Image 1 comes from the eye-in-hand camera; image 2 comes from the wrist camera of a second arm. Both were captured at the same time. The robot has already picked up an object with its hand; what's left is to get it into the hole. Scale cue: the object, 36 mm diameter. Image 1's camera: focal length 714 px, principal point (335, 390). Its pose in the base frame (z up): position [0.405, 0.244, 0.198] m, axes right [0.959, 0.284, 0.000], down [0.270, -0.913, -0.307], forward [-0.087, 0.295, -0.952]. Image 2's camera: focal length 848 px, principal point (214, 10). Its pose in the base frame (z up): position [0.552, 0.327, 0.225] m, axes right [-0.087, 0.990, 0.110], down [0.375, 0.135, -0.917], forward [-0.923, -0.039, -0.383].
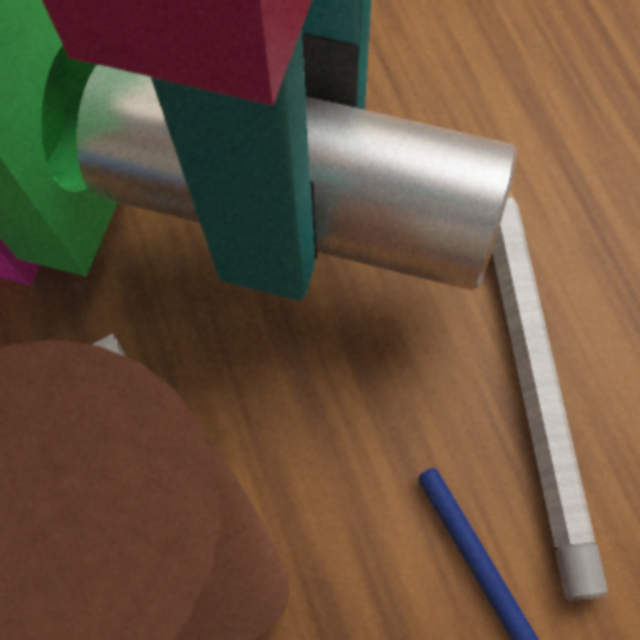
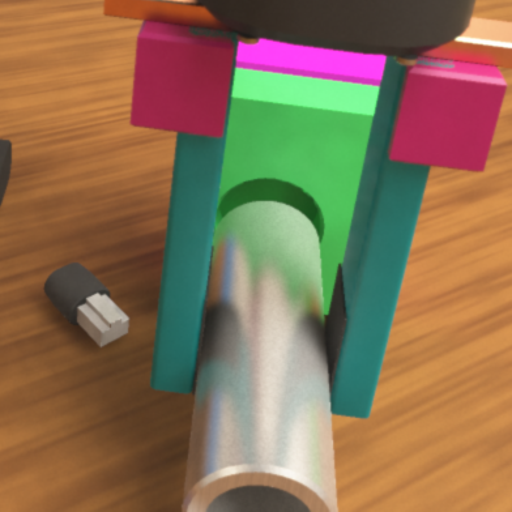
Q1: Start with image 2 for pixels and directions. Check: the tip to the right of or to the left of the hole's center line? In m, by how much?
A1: Left, 0.0004 m
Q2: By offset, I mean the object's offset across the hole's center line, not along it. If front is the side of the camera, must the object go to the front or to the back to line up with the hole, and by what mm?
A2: To the front, 2.8 mm.
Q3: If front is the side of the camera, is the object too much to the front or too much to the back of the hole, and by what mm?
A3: Too much to the back, 2.8 mm.
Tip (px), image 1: (112, 128)
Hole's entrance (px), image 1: (83, 114)
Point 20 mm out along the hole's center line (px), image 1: (157, 132)
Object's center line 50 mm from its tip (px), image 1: (297, 173)
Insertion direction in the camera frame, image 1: [-0.96, -0.26, 0.08]
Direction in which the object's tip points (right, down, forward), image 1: [-0.96, -0.26, 0.08]
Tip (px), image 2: (265, 245)
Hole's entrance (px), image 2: (267, 226)
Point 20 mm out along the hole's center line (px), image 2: (266, 263)
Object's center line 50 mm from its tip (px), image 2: (263, 356)
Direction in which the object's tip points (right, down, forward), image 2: [0.07, -0.38, 0.92]
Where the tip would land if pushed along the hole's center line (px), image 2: (266, 232)
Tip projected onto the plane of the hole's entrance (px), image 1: (87, 122)
